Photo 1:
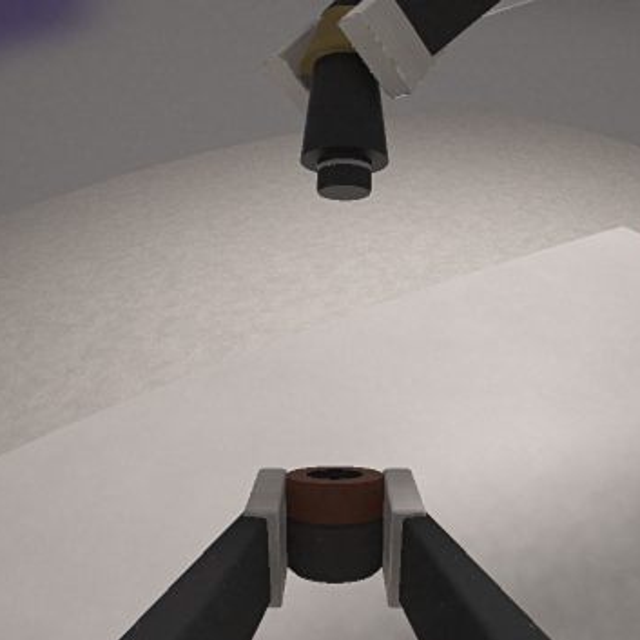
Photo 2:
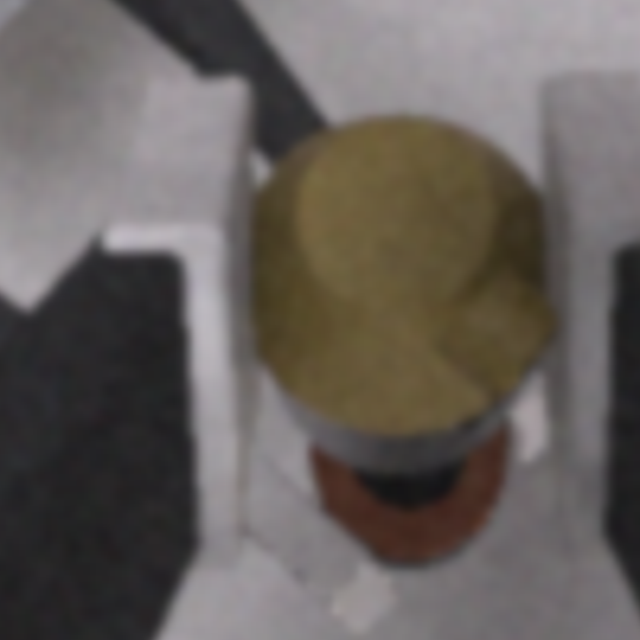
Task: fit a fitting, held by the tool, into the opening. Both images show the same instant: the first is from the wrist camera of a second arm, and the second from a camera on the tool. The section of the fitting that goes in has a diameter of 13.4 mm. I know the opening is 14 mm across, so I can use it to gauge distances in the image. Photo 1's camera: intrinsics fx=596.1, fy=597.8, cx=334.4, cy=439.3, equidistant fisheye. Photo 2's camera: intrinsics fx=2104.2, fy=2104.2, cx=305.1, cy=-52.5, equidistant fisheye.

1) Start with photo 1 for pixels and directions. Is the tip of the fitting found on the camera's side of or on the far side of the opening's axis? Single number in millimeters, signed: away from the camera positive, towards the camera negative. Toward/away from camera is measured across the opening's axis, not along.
0.8
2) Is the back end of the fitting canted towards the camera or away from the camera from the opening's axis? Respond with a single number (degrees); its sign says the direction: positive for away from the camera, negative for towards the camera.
1
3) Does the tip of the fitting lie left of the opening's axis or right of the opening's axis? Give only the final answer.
right
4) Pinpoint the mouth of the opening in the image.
(334, 474)
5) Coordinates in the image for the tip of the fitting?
(344, 193)
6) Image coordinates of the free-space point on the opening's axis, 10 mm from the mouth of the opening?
(334, 432)
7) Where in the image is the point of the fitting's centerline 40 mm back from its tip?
(345, 54)
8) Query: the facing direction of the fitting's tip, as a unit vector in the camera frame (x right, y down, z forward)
[-0.01, 0.99, 0.11]
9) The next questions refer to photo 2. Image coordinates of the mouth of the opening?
(408, 453)
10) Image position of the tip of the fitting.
(399, 360)
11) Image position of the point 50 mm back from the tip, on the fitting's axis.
(396, 223)
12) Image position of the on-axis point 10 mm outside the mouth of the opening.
(409, 440)
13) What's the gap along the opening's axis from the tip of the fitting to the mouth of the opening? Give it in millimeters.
68.4 mm
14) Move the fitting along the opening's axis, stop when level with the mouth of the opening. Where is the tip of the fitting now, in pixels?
(401, 471)
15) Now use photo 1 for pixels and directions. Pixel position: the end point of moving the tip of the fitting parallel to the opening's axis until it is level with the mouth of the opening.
(344, 473)
